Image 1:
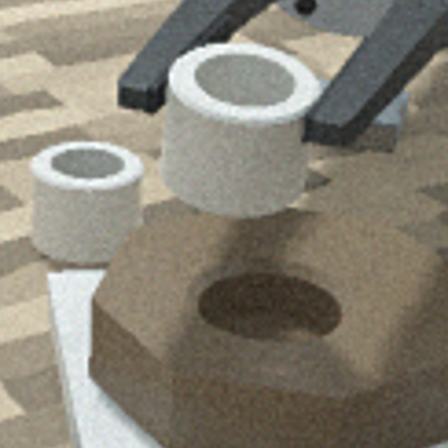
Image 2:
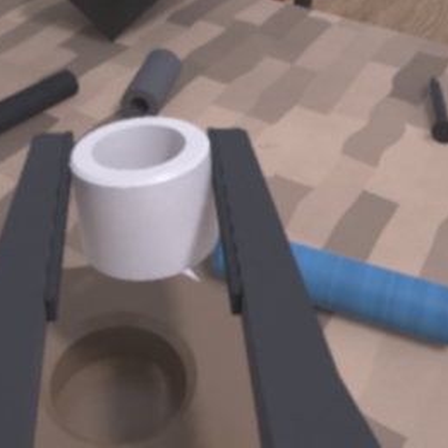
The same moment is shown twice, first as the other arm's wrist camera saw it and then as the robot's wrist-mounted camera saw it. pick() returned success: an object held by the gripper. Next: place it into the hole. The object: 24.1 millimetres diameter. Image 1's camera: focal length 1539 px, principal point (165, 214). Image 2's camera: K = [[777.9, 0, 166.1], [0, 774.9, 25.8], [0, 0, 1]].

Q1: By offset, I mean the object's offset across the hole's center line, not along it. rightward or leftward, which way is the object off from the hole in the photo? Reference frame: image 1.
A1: leftward
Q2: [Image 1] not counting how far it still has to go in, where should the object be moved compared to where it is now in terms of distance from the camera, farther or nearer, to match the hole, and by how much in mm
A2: farther, 5.2 mm
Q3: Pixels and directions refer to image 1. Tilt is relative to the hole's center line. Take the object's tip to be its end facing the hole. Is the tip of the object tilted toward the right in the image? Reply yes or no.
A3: no
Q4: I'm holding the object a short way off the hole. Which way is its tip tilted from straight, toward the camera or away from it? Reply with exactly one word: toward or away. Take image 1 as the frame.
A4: away
